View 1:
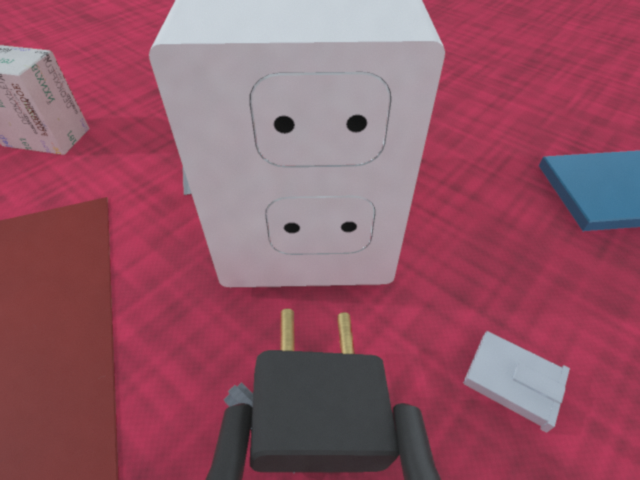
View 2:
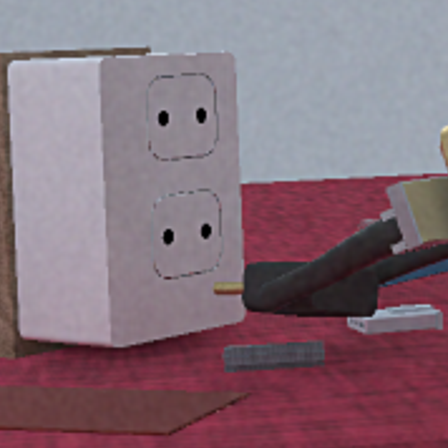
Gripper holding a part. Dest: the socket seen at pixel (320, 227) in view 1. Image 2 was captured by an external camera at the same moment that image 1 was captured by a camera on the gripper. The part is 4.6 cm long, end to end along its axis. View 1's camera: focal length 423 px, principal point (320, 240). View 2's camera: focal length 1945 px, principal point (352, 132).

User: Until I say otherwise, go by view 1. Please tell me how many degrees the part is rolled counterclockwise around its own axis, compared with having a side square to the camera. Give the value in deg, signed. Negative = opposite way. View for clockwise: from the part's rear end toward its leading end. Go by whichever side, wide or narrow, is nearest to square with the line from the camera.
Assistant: -13
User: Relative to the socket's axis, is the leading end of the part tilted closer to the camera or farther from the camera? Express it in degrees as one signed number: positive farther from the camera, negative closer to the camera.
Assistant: +3
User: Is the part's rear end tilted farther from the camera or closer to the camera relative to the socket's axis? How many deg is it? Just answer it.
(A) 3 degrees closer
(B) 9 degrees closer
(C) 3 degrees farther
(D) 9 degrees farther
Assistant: A
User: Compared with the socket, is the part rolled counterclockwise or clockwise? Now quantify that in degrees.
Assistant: clockwise, 12 degrees
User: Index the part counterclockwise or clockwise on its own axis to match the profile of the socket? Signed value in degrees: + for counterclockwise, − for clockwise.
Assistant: +12
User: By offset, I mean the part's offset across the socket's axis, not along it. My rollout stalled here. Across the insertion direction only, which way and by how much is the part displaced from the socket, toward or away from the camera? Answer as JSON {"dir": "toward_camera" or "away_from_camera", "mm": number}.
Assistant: {"dir": "away_from_camera", "mm": 18}
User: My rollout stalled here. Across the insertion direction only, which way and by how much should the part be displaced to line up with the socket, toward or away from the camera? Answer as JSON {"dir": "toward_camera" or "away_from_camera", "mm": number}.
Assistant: {"dir": "toward_camera", "mm": 18}
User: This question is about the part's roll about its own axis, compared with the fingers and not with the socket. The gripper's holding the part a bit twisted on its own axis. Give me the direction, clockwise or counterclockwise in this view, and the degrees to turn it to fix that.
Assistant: Counterclockwise, 11°
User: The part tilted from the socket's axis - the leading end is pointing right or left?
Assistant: left
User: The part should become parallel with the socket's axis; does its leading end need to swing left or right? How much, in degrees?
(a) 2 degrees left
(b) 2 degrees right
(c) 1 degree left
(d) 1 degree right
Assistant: b
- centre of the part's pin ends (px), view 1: (315, 313)
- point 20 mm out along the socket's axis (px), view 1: (322, 276)
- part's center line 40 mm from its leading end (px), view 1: (323, 439)
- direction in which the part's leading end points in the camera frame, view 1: [-0.06, -0.72, 0.69]
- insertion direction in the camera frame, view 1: [-0.02, -0.76, 0.65]
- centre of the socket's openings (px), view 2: (187, 233)
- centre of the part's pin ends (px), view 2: (234, 290)
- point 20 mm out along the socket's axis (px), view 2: (231, 235)
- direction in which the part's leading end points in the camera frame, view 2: [-0.81, 0.05, 0.58]
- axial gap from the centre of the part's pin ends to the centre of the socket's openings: 22 mm
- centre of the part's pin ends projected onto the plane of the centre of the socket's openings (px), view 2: (185, 287)
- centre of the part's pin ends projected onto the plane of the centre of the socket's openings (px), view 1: (314, 261)
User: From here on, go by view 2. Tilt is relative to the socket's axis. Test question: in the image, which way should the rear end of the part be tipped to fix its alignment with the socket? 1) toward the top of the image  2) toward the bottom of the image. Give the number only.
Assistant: 2
